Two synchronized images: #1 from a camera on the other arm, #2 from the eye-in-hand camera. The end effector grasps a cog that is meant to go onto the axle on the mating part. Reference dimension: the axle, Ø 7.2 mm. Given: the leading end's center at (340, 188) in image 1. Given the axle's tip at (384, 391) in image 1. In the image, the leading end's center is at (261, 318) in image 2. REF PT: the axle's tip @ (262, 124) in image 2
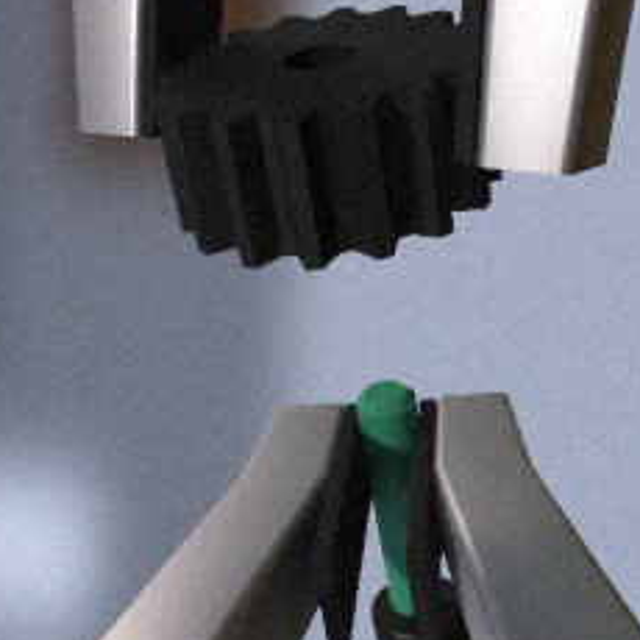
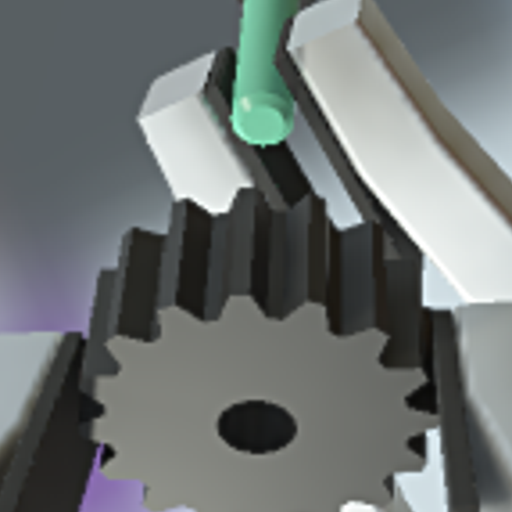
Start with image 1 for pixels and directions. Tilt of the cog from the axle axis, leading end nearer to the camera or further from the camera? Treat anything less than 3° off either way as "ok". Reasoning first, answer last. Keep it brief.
Leading end at (340, 188)
10 mm back along its center line: (325, 98)
If it were straight, that would be at (328, 96)
The difference has a component of 1.2 px nearer to the camera
At about 3.07 px/mm, that's 1.2 / 3.07 = 0.4 mm
Its rear end leans asin(0.4 / 10) = 2° that way, so its leading end points further from the camera
=> ok
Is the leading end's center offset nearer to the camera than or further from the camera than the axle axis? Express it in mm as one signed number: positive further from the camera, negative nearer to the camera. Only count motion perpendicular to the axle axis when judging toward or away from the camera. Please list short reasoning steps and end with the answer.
Image 1: leading end at (340, 188), axle at (384, 391)
Image 2: leading end at (261, 318), axle at (262, 124)
Let g be the gap along the axis, d the offset away from image 1's camera, and s the offset to the right in image 1
s ≈ -1.8 mm
In image 1 it looks 21.3 mm out along the axis: 0.84 g + 0.54 d = 21.3
In image 2 it looks 19.2 mm out along the axis: 0.56 g - 0.63 d - 0.54 s = 19.2
Solving: g = 28.0 mm, d = -4.1 mm
=> -4.1
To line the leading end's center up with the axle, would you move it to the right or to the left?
Right
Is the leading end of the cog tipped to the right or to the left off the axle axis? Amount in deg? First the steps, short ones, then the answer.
Leading end at (340, 188)
10 mm back along its center line: (325, 98)
If it were straight, that would be at (328, 96)
The difference has a component of 3.2 px to the left
At about 9.97 px/mm, that's 3.2 / 9.97 = 0.3 mm
Its rear end leans asin(0.3 / 10) = 2° that way, so its leading end points to the right
=> Right, 2°
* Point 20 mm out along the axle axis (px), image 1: (363, 239)
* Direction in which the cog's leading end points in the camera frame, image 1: [0.05, 0.87, 0.49]
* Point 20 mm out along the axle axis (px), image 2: (254, 234)
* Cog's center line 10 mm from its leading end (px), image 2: (258, 392)
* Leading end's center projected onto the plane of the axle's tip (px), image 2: (270, 155)
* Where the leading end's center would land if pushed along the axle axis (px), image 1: (372, 412)
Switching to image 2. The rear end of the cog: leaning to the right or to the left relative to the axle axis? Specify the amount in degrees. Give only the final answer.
0°
